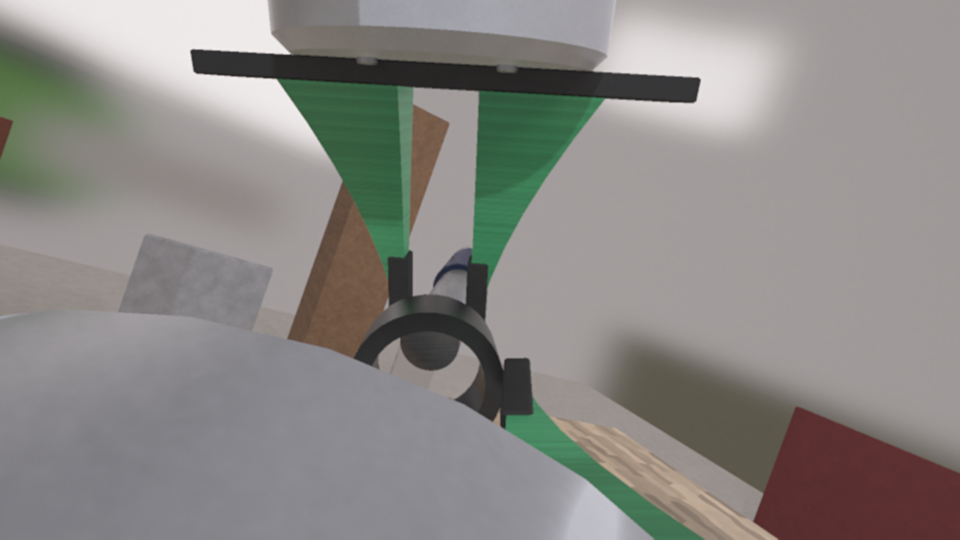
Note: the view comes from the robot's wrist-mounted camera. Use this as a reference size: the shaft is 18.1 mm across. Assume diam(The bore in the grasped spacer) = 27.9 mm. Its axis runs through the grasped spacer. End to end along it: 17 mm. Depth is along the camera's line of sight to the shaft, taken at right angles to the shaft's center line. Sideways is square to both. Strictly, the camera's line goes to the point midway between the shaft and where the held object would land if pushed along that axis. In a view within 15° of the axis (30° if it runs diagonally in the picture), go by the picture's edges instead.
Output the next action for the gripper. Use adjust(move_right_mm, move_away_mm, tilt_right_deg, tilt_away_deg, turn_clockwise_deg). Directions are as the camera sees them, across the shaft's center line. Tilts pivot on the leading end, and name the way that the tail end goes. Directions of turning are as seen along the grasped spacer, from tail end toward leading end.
adjust(-2.2, 0.2, -8, 5, 0)
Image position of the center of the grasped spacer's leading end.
[429, 359]
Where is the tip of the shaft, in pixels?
[429, 342]
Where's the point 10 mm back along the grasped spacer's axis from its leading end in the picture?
[428, 374]
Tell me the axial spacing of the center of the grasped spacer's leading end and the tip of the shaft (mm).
10.5
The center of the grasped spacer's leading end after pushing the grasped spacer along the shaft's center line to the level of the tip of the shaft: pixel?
[436, 345]
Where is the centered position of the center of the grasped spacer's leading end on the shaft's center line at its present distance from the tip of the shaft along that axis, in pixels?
[422, 356]
